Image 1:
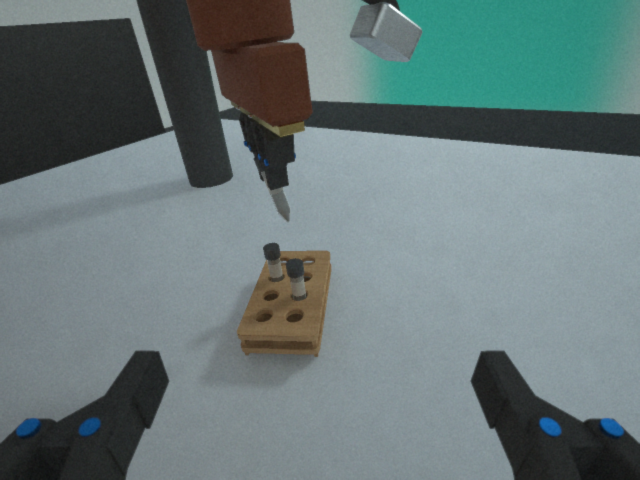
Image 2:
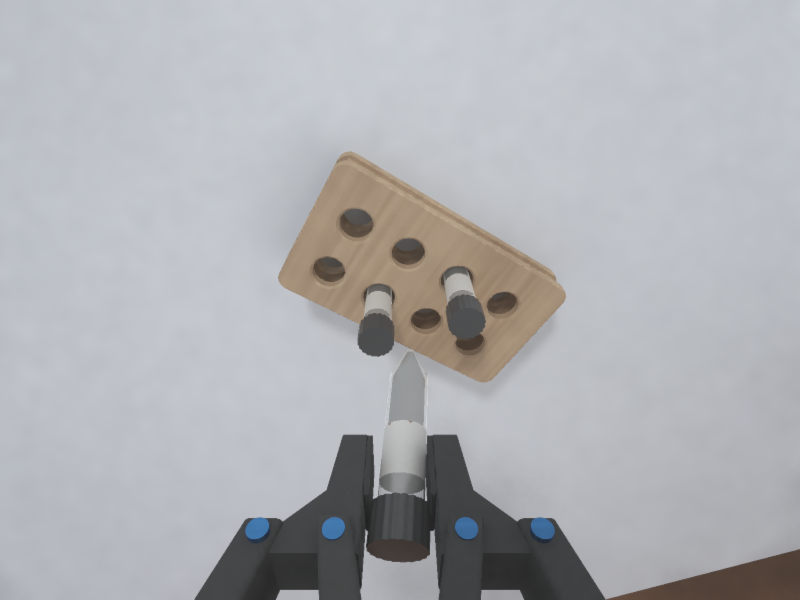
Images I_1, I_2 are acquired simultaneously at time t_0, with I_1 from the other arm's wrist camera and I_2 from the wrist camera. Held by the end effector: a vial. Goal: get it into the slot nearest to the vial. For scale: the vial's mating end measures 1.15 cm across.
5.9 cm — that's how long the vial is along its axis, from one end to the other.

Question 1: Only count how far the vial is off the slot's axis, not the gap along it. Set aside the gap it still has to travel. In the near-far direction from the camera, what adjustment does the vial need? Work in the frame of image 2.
Move it nearer the camera.
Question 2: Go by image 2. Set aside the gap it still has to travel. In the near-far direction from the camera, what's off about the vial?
It's too far from the camera.
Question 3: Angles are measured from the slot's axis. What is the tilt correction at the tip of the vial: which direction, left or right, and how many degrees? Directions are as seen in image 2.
Left, 4°
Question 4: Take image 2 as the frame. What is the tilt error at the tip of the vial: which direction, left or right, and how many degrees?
Right, 4°
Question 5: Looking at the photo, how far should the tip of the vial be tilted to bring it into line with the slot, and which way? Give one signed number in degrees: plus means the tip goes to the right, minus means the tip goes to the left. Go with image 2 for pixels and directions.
-4°
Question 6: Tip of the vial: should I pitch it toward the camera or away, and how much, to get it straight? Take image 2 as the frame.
Away, 11°
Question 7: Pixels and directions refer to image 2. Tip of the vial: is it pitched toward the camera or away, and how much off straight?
Toward, 11°
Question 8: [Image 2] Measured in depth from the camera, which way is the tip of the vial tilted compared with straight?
Toward the camera
